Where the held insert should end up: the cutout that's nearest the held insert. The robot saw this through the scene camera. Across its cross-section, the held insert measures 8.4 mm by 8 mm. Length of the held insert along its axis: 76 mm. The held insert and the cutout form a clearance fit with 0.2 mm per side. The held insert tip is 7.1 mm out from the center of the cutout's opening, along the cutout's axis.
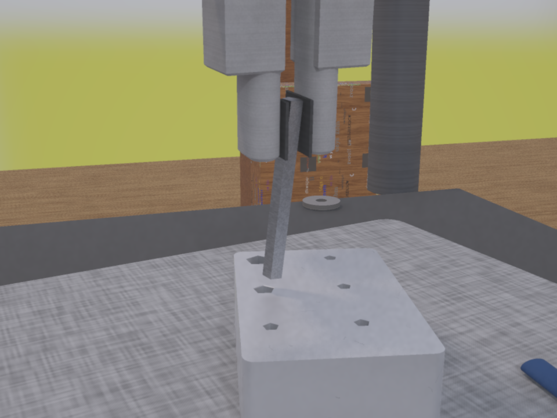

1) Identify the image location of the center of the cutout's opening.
[264, 289]
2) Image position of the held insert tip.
[272, 275]
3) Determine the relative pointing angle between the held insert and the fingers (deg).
6
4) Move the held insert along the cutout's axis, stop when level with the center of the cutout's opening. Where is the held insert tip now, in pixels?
[272, 290]
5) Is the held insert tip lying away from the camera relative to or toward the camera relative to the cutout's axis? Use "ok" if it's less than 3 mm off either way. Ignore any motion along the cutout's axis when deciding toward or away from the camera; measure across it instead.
ok
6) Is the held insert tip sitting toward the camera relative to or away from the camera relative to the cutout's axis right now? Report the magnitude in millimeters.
1.5 mm toward
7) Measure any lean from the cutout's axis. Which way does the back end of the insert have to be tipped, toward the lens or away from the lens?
Away from the lens
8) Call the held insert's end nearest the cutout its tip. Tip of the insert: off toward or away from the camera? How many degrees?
Away, 4°
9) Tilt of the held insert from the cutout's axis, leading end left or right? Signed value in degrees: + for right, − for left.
-6
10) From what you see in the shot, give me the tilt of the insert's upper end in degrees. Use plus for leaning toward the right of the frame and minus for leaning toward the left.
6°
